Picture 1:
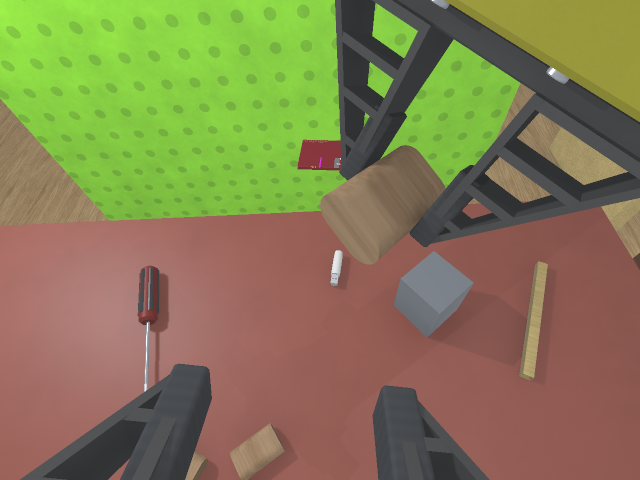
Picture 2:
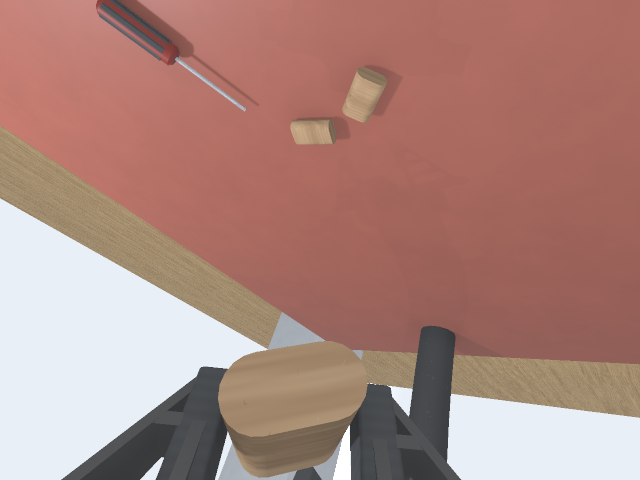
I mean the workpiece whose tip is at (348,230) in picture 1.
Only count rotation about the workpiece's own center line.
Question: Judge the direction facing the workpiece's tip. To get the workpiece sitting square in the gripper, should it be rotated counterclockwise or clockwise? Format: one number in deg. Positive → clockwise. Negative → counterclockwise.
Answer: -16
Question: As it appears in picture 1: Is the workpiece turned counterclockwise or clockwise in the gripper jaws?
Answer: clockwise
